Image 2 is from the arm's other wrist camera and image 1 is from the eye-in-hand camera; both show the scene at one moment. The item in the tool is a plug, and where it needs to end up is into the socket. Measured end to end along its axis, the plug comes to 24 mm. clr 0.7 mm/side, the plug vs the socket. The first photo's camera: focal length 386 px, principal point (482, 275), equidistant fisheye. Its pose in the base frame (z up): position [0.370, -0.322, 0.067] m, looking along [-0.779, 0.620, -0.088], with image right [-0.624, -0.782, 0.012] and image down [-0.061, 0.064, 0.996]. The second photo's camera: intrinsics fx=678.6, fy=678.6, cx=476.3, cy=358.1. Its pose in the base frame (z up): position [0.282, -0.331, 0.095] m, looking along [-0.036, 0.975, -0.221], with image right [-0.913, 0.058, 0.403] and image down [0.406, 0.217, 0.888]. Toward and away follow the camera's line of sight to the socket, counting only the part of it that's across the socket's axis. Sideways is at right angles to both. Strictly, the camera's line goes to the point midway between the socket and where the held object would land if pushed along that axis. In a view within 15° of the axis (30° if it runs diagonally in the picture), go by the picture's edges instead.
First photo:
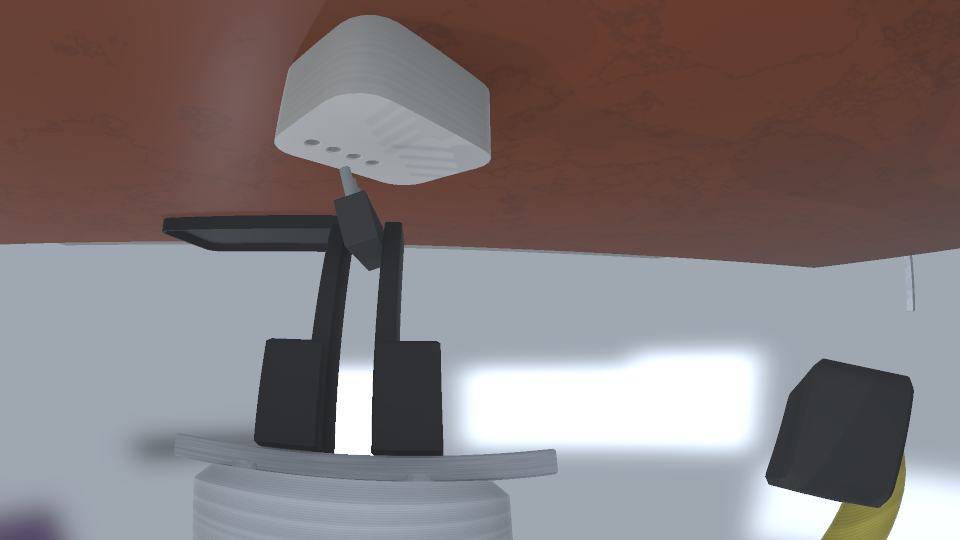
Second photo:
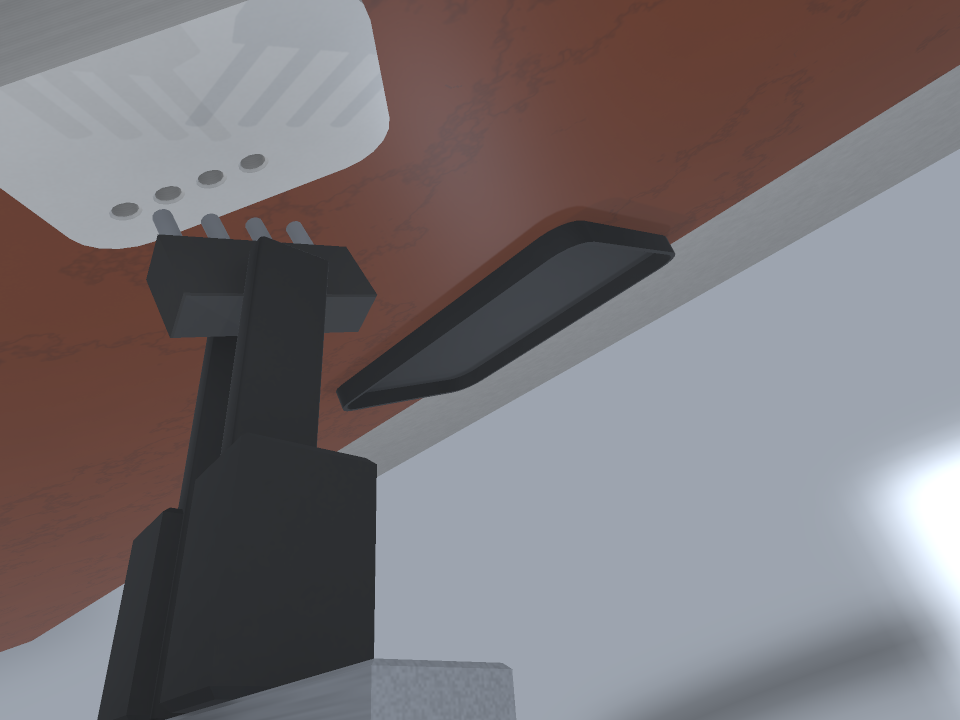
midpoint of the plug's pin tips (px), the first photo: (353, 185)
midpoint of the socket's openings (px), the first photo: (344, 153)
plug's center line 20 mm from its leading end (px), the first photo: (368, 243)
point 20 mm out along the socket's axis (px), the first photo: (339, 214)
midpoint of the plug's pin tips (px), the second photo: (232, 222)
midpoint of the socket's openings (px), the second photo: (190, 187)
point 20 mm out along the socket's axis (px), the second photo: (226, 283)
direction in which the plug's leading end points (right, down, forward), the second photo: [-0.51, -0.72, 0.48]
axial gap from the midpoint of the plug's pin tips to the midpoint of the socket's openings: 10 mm
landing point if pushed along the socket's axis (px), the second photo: (215, 178)
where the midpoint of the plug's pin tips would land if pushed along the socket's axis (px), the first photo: (355, 157)
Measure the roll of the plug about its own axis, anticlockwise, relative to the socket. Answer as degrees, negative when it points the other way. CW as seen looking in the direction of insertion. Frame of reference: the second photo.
-41
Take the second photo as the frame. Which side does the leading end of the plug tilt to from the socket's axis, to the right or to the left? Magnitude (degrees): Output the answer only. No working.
left, 5 degrees
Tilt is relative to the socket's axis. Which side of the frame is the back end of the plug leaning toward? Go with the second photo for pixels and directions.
Right
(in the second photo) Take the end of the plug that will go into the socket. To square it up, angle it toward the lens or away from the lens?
Toward the lens
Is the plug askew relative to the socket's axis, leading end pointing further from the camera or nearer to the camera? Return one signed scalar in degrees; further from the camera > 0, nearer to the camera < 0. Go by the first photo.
10
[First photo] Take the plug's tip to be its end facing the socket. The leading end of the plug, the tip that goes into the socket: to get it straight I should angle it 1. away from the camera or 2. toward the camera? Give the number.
2
